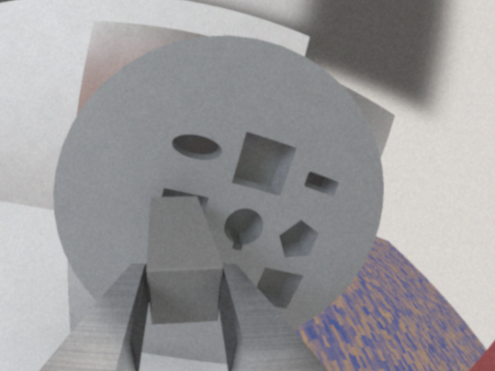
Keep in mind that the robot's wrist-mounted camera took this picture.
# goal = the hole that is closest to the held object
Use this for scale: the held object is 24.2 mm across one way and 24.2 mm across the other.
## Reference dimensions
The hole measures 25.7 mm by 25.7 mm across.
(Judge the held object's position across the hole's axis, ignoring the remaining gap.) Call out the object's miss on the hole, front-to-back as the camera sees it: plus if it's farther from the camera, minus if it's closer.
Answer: -1 mm

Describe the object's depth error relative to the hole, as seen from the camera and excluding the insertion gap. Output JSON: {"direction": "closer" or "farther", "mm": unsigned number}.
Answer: {"direction": "closer", "mm": 1}

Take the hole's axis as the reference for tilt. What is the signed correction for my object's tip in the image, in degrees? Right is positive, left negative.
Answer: 4.8°

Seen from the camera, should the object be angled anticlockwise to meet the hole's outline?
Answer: No

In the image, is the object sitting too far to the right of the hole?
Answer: No

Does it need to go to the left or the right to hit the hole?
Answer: right

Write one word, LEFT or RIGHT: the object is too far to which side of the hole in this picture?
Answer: LEFT
